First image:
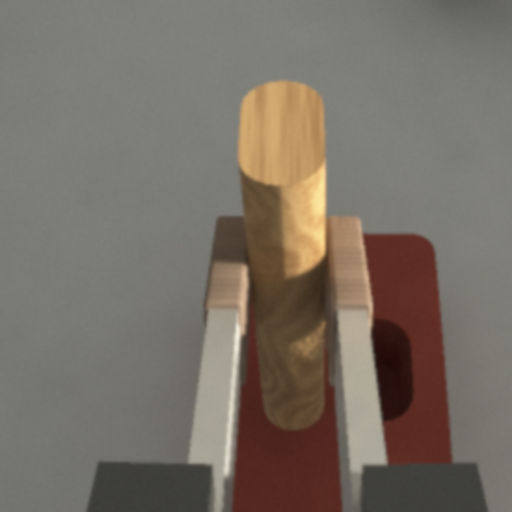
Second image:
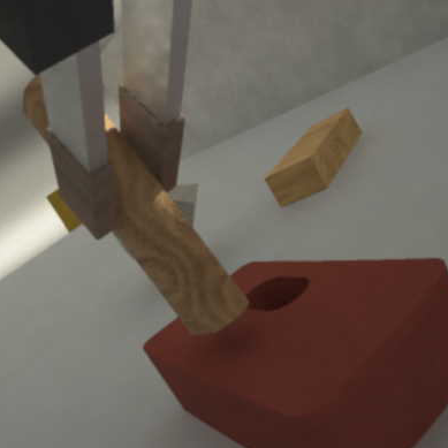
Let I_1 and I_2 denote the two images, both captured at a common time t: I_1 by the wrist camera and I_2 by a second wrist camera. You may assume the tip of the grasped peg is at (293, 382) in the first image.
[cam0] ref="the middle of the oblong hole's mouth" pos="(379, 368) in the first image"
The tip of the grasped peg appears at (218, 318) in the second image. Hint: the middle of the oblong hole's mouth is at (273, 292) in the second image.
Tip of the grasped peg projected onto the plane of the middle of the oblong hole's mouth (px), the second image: (232, 340)
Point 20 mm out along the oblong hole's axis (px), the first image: (387, 337)

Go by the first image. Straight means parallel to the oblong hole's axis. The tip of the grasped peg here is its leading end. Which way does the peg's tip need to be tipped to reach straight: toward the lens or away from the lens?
Away from the lens, by 8.6°.

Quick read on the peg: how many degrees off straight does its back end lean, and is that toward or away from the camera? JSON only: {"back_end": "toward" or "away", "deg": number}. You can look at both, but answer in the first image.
{"back_end": "away", "deg": 8.6}
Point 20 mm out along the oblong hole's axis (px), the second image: (243, 241)
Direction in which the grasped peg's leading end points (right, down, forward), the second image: [0.60, 0.79, -0.10]
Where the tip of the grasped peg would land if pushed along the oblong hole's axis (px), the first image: (293, 394)
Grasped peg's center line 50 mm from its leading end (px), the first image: (287, 258)
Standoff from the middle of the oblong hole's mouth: 8.4 mm
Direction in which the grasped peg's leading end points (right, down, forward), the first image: [0.03, 0.63, 0.78]
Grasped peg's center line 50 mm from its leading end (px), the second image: (115, 182)

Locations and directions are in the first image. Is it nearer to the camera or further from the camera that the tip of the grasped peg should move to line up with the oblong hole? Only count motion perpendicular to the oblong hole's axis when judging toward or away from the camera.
Further

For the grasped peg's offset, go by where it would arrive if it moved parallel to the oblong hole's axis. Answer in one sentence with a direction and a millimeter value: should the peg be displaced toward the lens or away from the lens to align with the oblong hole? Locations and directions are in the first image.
It should be displaced 10.8 mm away from the lens.
